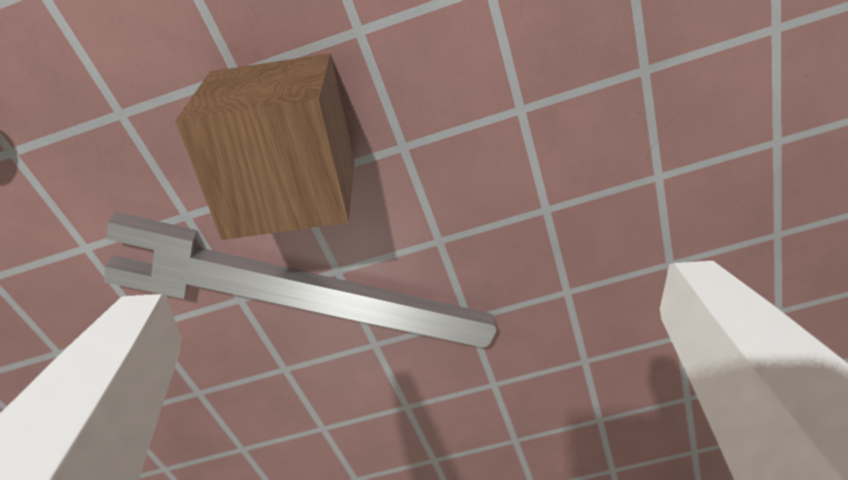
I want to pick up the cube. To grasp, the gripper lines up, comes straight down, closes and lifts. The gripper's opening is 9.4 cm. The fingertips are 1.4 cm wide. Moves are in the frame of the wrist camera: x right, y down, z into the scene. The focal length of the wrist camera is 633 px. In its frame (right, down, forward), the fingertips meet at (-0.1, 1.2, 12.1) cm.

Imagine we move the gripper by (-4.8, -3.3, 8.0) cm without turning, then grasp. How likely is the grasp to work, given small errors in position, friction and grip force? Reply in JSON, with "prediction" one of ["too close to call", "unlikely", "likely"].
{"prediction": "too close to call"}
